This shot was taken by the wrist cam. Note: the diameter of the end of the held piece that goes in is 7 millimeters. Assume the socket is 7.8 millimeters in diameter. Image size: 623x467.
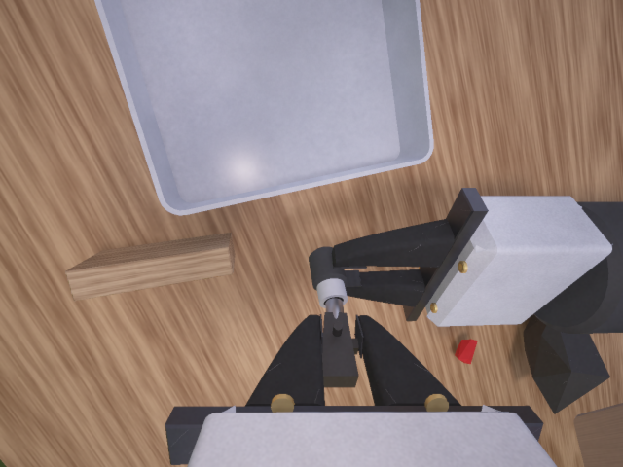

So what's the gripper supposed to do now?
Swing the held piece's back end 7 deg to the right and 7 deg further from the camera, pivoting on its leading end. Move the held piece 1 mm further from the camera. Then push it straight in.

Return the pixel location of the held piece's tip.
(334, 303)

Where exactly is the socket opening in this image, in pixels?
(333, 301)

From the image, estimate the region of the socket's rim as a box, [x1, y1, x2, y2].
[324, 297, 343, 306]

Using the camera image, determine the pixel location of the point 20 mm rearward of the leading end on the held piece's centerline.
(336, 351)

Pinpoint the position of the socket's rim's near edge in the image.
(332, 297)

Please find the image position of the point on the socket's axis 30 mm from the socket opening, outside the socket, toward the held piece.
(349, 379)

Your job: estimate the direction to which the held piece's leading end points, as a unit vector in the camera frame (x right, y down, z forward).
[-0.02, -0.70, 0.72]

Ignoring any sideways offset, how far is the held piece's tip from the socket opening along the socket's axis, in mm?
1 mm

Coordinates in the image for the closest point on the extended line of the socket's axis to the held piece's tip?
(334, 304)

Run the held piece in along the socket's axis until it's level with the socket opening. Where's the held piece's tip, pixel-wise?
(333, 300)
